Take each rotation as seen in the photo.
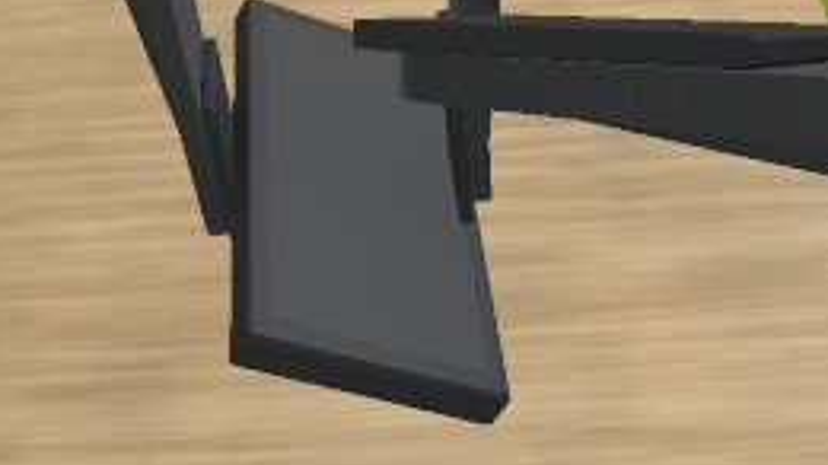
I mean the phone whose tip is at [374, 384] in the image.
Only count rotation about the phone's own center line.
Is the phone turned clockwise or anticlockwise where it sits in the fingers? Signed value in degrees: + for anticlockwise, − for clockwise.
-31
